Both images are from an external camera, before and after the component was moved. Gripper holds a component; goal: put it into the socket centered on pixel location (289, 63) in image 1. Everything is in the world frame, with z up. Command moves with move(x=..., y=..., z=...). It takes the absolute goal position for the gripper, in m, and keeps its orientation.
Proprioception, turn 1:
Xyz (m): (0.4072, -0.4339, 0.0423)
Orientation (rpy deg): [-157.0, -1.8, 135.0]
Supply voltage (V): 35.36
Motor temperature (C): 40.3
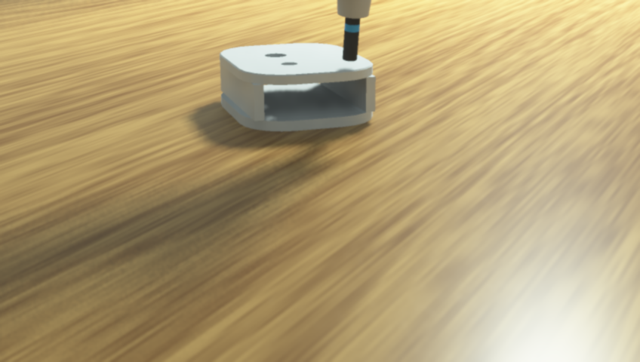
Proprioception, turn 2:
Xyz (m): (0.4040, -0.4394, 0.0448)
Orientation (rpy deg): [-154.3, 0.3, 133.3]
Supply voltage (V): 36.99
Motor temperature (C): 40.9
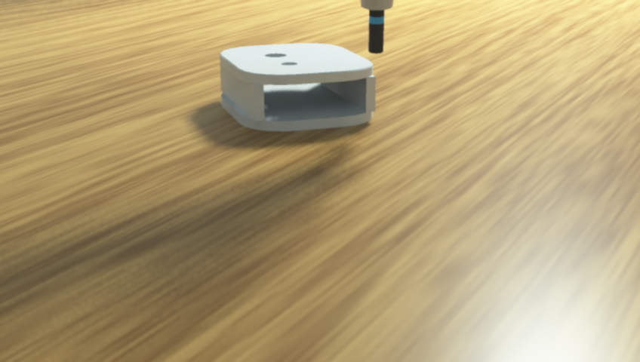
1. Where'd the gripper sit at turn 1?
(0.4072, -0.4339, 0.0423)
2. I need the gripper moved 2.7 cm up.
move(x=0.4040, y=-0.4394, z=0.0718)
